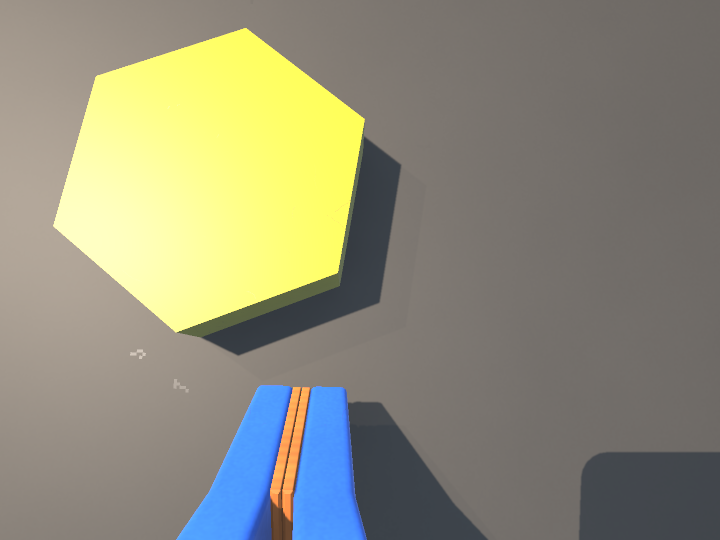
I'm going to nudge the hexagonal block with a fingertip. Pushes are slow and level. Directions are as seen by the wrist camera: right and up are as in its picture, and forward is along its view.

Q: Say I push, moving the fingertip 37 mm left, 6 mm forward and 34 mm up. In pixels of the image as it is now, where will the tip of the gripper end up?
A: (136, 262)

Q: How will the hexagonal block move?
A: It slides, and turns clockwise by about 35° (seen from above).
